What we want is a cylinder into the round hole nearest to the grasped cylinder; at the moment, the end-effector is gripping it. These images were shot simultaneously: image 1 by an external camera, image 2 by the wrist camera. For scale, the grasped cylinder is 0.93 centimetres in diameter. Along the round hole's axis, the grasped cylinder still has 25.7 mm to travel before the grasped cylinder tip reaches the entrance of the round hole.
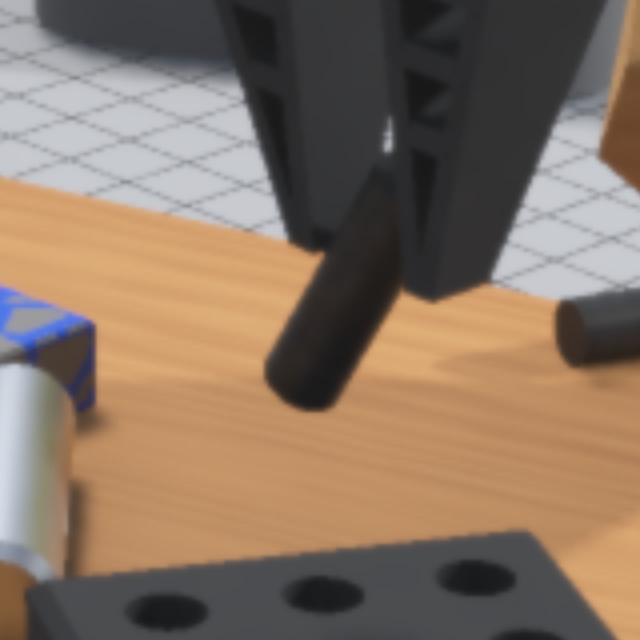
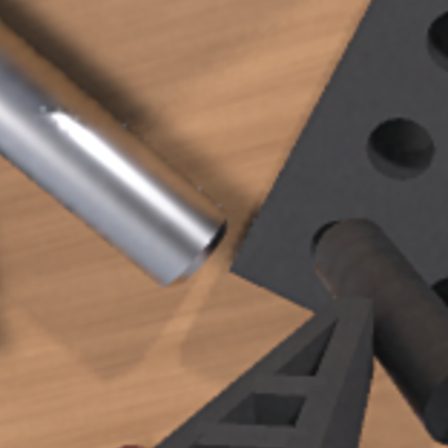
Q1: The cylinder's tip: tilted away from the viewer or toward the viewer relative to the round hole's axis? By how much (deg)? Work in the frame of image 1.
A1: away, 22.6°
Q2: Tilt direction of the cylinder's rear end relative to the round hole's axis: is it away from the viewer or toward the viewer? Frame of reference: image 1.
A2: toward
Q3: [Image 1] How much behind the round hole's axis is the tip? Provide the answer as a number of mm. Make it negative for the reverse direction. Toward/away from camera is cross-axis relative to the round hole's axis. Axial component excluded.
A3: 1.0
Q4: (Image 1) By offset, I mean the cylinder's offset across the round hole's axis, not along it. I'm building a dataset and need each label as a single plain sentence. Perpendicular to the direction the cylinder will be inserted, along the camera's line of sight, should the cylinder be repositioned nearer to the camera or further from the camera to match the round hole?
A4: It should be repositioned nearer to the camera.
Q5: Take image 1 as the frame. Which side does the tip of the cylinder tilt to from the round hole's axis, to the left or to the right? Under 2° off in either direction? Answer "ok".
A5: left
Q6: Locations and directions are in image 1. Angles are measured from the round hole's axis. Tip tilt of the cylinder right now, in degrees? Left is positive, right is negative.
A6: +21.1°
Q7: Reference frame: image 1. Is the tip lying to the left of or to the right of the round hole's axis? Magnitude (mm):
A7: left, 2.9 mm
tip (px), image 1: (301, 380)
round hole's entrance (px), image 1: (322, 594)
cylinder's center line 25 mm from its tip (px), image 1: (388, 228)
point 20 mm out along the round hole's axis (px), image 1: (326, 432)
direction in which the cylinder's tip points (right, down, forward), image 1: [-0.42, 0.51, 0.75]
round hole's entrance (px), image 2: (400, 149)
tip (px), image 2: (350, 252)
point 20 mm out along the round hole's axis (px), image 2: (379, 220)
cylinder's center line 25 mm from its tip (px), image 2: (436, 365)
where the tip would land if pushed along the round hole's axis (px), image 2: (381, 157)
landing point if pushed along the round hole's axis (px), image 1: (297, 590)
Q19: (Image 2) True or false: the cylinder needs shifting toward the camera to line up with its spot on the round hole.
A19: True
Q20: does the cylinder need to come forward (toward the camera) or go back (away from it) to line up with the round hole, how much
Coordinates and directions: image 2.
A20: forward, 2.1 mm
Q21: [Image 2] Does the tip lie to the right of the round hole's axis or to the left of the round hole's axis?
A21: left
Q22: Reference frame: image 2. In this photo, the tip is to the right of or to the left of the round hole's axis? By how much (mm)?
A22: left, 2.2 mm
